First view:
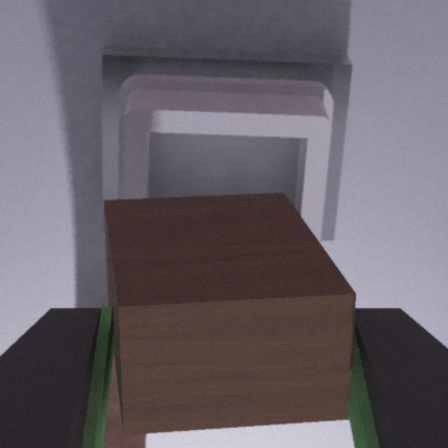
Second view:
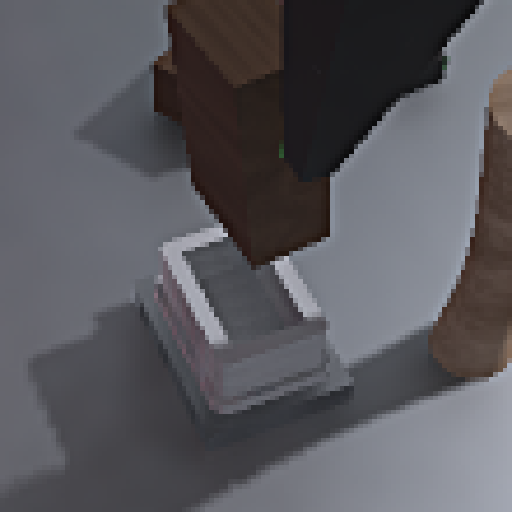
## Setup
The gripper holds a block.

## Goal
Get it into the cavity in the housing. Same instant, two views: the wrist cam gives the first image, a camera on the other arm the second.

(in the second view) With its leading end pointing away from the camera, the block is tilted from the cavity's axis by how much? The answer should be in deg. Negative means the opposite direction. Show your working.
If it were straight, the block would be seen about 43° from end-on
It's seen about 47° from end-on
Its rear end leans 47 - 43 = 4° away from the camera, so its leading end points towards the camera
Answer: -4

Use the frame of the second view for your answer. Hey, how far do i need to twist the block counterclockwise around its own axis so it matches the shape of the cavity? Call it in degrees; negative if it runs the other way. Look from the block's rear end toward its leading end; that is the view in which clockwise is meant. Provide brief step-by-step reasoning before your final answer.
Across its leading end, its midline runs from (221, 225) to (297, 194)
Matched to the cavity, that would run from (220, 224) to (297, 195)
So it's rolled about 2° counterclockwise
Answer: -2

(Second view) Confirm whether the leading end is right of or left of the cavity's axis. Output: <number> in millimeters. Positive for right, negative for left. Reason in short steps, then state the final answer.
Leading end at (259, 210), cavity at (242, 286)
Gap along the axis ≈ 32.6 mm
Pushed straight in, it lands at (251, 304)
Its miss has a component of 10.7 px right
Scale that way ≈ 4.21 px/mm
Offset = 10.7 / 4.21 = 2.5 mm
Answer: 2.5

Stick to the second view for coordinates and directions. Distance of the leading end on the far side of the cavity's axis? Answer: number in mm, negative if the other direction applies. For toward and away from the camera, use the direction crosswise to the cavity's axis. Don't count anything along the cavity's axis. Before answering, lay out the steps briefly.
The second view: leading end at (259, 210), cavity at (242, 286)
The first view: leading end at (195, 248), cavity at (225, 181)
Let g be the gap along the axis, d the offset away from the second view's camera, and s the offset to the right in the second view
s ≈ 2.5 mm
In the second view it looks 16.2 mm out along the axis: 0.62 g + 0.78 d - 0.01 s = 16.2
In the first view it looks -5.7 mm across the axis (right is positive): 0.82 d - 0.57 s = -5.7
Solving: g = 32.7 mm, d = -5.2 mm
Answer: -5.2

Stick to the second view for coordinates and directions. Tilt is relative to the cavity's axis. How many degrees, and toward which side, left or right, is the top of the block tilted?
7 degrees, left

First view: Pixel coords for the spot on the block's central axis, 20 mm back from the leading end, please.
(211, 292)

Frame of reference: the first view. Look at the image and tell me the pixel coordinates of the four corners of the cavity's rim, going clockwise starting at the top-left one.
(146, 131), (308, 137), (299, 229), (145, 224)

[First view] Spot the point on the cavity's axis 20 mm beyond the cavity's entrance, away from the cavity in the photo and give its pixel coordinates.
(227, 221)

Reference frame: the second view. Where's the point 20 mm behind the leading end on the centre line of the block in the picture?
(252, 135)

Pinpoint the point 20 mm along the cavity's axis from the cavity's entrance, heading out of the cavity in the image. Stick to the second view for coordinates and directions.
(246, 230)

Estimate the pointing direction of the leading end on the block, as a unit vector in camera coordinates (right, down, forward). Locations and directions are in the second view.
[0.13, 0.60, 0.79]

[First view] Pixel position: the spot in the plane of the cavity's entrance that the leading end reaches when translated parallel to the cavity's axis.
(195, 179)
